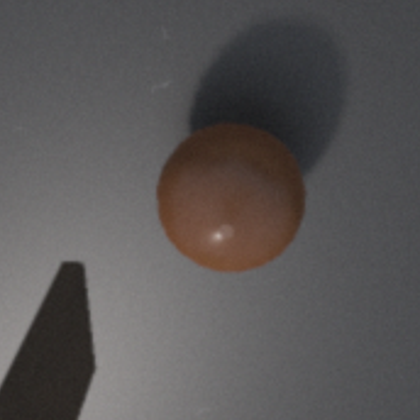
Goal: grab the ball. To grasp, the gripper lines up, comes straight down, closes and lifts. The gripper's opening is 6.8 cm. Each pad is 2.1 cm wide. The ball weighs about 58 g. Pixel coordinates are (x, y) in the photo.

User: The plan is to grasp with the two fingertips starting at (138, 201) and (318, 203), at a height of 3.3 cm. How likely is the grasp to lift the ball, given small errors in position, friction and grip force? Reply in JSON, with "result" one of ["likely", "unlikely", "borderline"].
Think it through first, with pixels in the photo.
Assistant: Way in: clear.
The fingers overlap it by 2.4 cm from their tips.
Width at the pads: 5.4 cm
Once gripped, the pads press on it about 10° from head-on.
Weight: about 58 g
Center of mass: (231, 198), 0.1 cm horizontally from the middle of where it's gripped
The pads can hold that.
Answer: {"result": "likely"}
